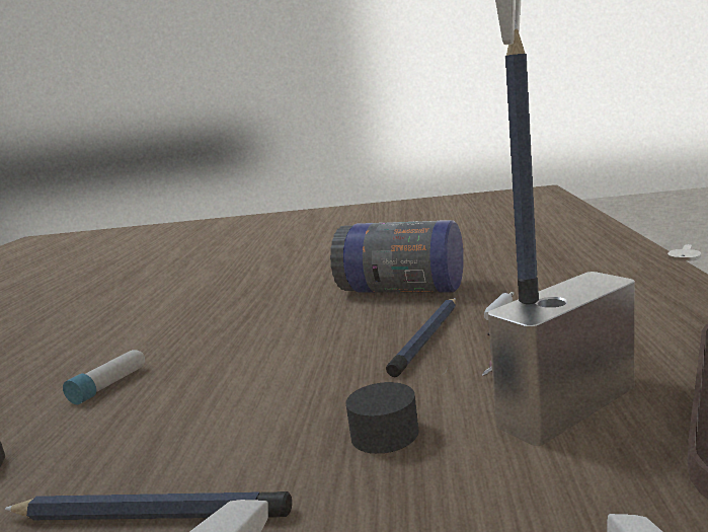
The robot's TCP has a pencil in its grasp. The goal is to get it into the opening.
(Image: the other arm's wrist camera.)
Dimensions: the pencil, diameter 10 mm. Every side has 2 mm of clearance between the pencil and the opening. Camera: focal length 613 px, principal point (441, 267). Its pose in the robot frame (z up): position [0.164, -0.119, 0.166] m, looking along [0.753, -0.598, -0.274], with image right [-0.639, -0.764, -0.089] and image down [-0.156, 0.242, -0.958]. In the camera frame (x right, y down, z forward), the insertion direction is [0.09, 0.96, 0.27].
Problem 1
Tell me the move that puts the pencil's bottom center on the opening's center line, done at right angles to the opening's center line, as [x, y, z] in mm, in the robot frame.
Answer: [-9.2, -6.3, 0.0]
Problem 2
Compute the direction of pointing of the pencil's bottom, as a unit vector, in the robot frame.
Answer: [0.00, 0.00, -1.00]
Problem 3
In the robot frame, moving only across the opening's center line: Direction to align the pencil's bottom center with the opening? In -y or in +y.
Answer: -y
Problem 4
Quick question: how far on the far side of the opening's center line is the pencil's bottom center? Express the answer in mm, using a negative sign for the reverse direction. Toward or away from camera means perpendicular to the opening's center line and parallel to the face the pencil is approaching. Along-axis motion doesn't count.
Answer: 1
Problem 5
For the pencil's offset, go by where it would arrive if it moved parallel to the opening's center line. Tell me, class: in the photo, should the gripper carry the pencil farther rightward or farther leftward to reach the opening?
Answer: It should carry it farther rightward.
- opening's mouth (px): (551, 302)
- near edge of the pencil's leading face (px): (528, 304)
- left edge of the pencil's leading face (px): (520, 301)
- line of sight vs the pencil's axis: 70.5 degrees
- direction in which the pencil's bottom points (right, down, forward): [0.09, 0.96, 0.27]
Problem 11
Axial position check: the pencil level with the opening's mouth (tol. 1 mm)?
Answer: yes
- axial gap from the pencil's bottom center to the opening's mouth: 0 mm
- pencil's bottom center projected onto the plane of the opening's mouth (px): (528, 301)
